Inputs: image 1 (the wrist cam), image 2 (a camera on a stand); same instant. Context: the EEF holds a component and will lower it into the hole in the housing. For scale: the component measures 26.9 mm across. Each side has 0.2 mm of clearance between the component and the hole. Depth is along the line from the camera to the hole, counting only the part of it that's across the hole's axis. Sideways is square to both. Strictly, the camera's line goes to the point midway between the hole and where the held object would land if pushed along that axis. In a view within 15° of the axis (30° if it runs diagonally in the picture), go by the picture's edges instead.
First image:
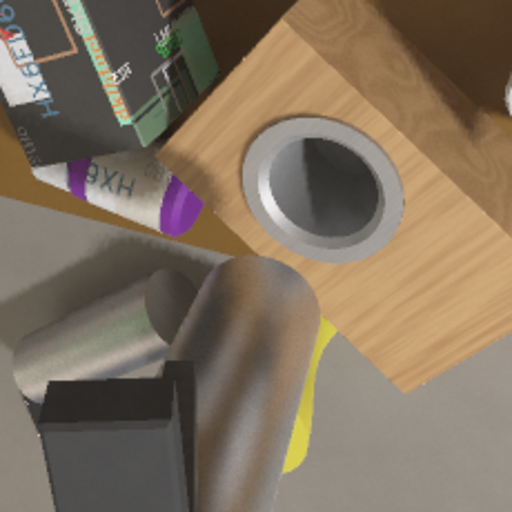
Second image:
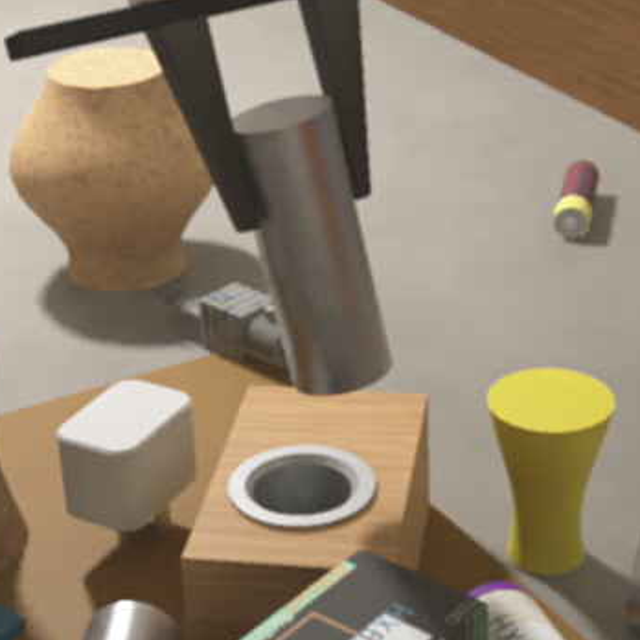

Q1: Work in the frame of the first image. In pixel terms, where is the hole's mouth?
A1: [319, 193]
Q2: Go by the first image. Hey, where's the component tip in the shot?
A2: [258, 310]
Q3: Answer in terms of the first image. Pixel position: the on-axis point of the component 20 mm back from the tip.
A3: [238, 363]
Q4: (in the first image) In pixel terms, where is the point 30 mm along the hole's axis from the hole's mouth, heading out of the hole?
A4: [276, 262]
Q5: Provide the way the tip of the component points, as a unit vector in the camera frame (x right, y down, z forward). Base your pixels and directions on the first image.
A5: [0.26, -0.35, 0.90]
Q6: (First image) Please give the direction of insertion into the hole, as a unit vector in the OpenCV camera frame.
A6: [0.41, -0.44, 0.80]
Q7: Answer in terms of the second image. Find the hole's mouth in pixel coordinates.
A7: [301, 483]
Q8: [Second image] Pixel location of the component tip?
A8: [342, 372]
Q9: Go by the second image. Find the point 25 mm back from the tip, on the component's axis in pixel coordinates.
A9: [321, 286]
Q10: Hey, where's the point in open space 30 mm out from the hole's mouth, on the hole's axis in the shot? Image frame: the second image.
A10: [297, 387]
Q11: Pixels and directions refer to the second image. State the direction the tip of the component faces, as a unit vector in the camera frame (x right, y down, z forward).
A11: [0.24, 0.90, 0.37]
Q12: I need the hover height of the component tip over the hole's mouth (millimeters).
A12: 32.1
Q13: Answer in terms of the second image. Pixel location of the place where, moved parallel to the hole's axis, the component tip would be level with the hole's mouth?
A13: [346, 475]
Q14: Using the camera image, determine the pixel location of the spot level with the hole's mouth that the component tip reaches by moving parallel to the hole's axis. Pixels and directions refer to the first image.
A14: [306, 232]
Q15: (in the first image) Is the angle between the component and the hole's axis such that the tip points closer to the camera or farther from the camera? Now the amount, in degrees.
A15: 10° farther
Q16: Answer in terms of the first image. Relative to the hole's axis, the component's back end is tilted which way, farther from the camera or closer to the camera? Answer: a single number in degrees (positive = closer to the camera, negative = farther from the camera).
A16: 10
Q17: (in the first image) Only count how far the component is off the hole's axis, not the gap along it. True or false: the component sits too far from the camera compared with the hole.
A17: True
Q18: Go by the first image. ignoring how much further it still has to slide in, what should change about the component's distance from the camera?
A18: make it closer
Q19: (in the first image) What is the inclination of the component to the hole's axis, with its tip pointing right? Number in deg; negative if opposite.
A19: -6
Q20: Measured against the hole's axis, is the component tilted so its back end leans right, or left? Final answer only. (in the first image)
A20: right
